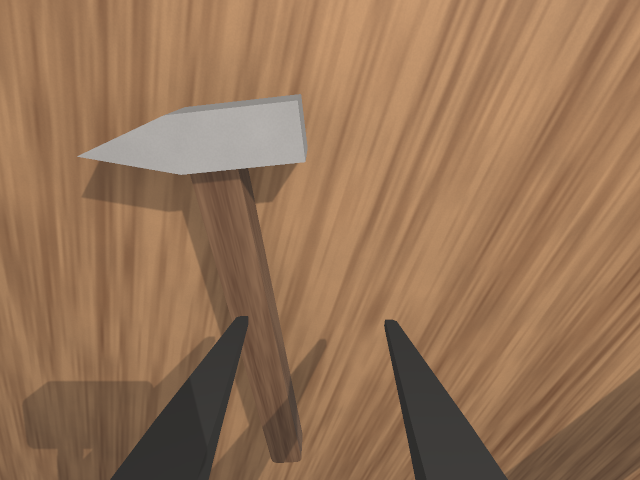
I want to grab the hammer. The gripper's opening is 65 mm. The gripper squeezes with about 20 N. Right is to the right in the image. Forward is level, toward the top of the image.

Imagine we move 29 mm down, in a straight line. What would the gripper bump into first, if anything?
The hammer

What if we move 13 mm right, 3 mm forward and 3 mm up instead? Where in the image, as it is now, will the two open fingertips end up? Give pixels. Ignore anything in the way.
(273, 318) and (413, 322)

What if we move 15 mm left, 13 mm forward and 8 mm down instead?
(218, 286) and (353, 289)
